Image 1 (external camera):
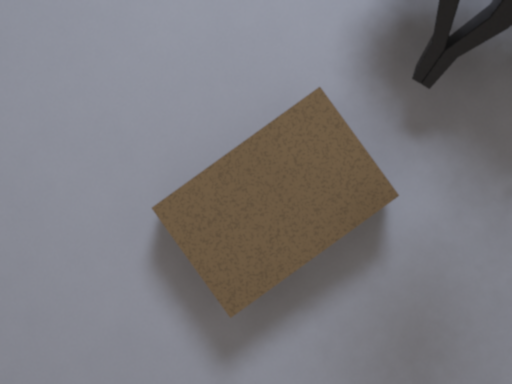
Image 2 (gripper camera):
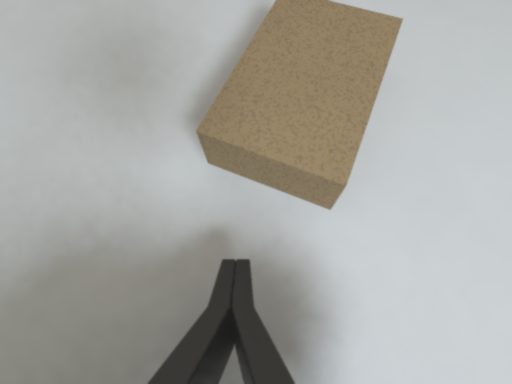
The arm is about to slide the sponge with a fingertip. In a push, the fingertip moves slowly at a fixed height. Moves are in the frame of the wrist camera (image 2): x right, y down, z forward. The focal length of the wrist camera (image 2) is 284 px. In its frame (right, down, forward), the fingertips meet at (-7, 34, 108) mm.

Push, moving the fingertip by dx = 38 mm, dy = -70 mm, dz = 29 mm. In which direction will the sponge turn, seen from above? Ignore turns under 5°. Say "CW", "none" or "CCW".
CCW
